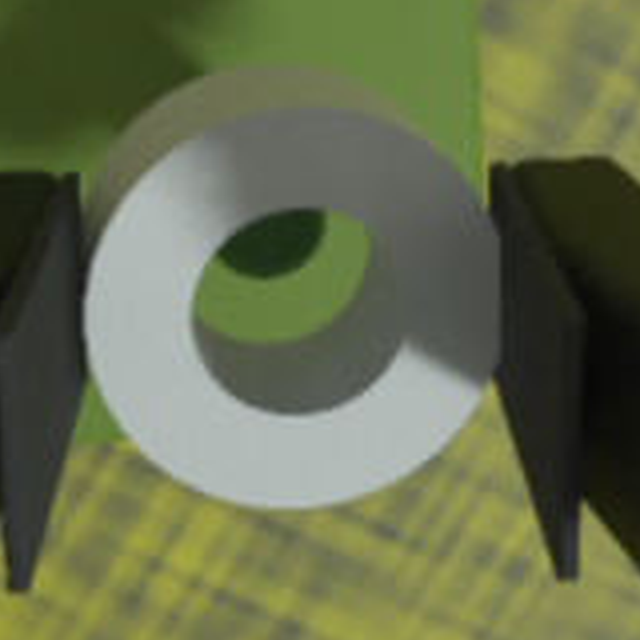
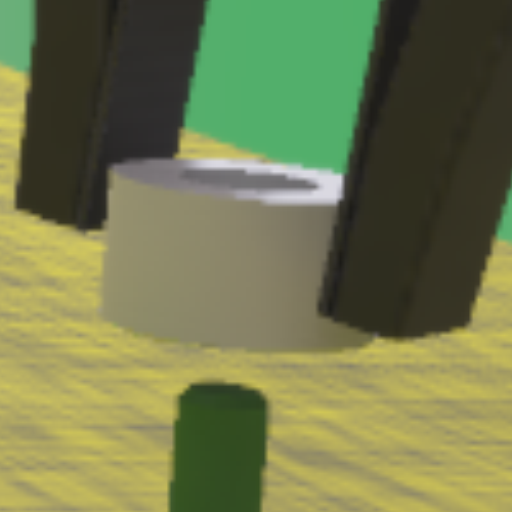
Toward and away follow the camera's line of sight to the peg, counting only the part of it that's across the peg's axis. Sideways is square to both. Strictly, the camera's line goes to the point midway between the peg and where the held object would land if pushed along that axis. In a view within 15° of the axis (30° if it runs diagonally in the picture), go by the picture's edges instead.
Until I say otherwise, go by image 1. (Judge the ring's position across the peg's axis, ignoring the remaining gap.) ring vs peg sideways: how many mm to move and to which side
0.7 mm, right
